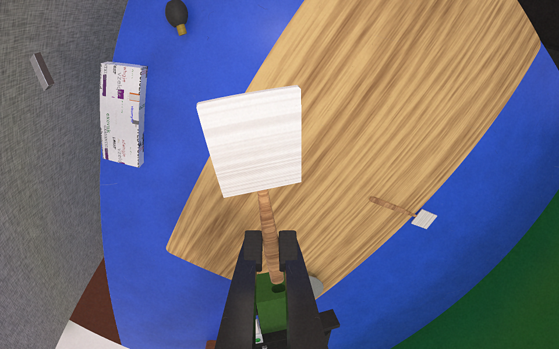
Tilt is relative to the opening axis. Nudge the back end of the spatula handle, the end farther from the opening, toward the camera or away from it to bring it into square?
Away from it
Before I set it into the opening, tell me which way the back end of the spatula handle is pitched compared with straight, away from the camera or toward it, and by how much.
Toward the camera by 9.1°
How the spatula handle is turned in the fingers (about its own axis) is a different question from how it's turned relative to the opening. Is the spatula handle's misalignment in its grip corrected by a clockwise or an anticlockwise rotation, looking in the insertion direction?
Clockwise
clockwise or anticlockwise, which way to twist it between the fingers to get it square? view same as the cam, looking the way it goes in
clockwise
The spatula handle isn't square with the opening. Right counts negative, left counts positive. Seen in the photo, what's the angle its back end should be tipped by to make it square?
-3.3°
